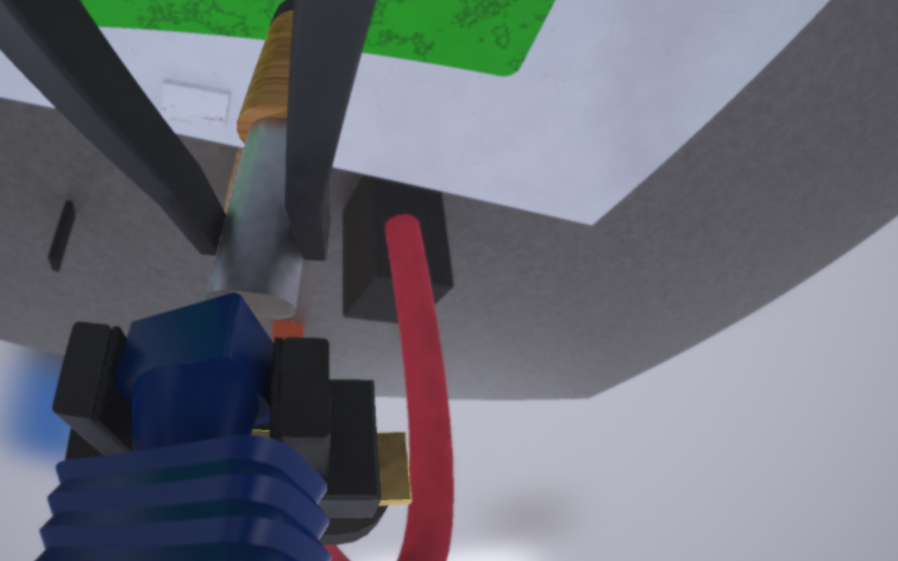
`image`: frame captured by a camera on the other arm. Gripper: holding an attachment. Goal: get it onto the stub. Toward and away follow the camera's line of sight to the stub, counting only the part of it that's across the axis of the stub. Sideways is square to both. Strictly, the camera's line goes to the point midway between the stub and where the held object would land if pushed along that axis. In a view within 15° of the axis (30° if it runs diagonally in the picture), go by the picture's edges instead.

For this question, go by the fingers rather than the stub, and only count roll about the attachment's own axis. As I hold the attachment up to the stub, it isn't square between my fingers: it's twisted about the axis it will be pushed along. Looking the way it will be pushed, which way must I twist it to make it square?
Clockwise

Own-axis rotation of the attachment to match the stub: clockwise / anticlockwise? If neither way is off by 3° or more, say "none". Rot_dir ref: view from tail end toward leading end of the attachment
clockwise

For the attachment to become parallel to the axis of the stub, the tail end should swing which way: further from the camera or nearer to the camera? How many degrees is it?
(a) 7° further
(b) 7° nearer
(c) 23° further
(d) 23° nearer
c

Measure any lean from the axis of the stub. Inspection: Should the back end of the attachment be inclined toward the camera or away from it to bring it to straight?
The back end should be inclined 23° away from the camera.
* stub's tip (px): [250, 305]
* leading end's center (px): [205, 340]
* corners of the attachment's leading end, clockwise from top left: [128, 321], [238, 289], [284, 356], [180, 381]
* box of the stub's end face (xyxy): [206, 290, 295, 319]
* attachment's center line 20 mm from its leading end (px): [191, 420]
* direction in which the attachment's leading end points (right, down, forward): [-0.15, -0.54, 0.83]
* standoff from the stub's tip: 9.1 mm
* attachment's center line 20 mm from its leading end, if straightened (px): [190, 434]
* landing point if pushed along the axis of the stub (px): [213, 300]
